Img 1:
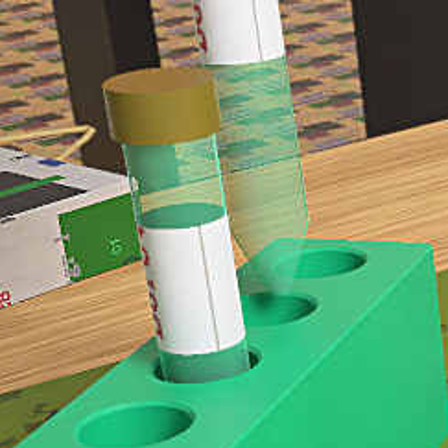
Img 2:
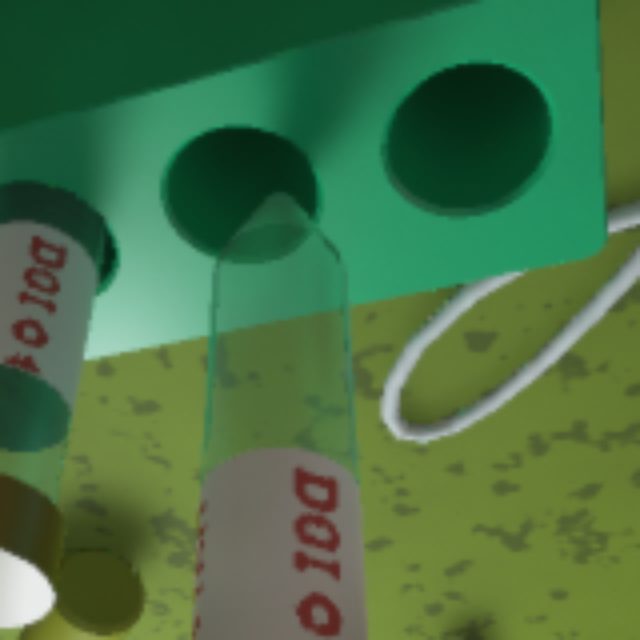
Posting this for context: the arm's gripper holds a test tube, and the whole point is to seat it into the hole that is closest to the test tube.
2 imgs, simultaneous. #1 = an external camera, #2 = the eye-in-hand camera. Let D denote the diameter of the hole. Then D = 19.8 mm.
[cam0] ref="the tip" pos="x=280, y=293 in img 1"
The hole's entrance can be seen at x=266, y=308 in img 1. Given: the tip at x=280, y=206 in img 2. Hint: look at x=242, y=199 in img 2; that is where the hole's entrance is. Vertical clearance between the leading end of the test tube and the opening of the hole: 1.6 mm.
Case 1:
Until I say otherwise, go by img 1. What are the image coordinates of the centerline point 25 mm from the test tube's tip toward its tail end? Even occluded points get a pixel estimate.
x=261, y=175
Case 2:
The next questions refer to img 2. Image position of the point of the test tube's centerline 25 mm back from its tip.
x=280, y=341
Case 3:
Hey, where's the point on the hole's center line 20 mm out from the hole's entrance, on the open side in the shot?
x=232, y=309
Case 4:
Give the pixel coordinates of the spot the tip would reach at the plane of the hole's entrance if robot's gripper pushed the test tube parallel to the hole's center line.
x=280, y=198
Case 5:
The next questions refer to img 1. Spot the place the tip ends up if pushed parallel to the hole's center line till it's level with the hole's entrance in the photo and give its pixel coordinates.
x=281, y=300
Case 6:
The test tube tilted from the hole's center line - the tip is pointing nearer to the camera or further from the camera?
nearer
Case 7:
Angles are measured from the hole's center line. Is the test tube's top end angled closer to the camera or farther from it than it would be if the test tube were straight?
It's angled farther from the camera.
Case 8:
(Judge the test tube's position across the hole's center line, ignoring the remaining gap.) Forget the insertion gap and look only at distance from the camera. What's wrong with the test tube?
Too far from the camera.
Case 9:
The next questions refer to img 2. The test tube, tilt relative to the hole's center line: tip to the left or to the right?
left
